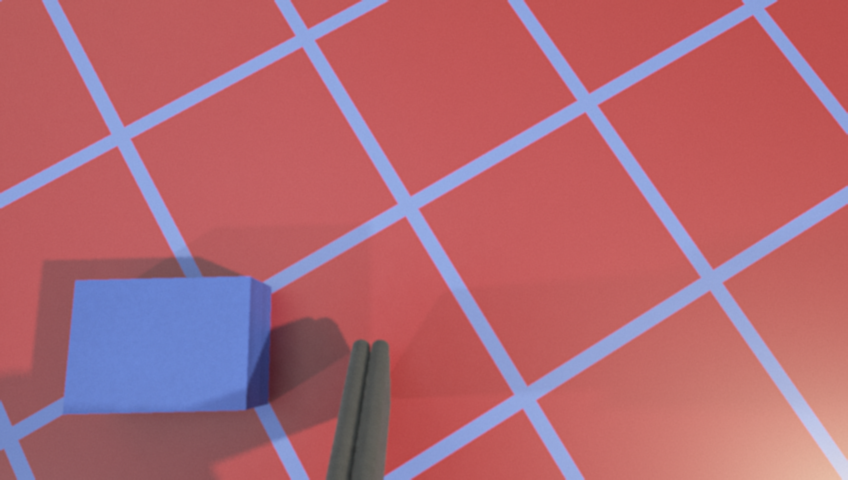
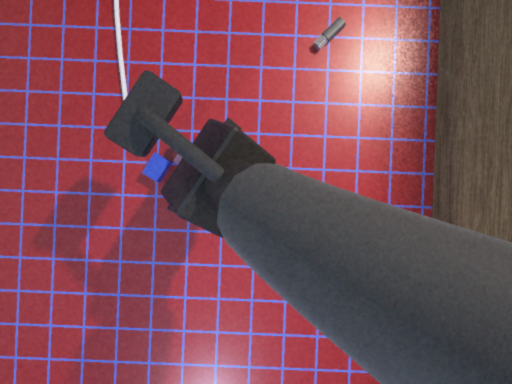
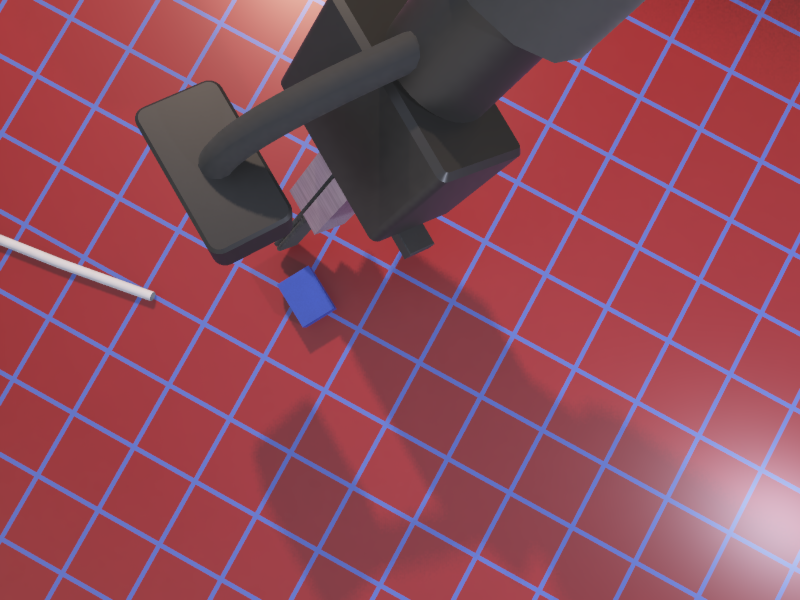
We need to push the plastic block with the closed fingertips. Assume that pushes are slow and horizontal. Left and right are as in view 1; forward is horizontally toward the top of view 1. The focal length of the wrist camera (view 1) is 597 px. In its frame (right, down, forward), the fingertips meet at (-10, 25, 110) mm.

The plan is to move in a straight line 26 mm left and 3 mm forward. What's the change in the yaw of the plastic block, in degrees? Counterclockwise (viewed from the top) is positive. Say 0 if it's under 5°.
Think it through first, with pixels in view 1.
The push goes from (372, 373) to (234, 354).
In view 1, it goes mostly left.
The center of mass is at (175, 345).
The push's line passes through the center of mass.
Pushing left, through the center of mass, slides it with almost no turn.
Answer: 0
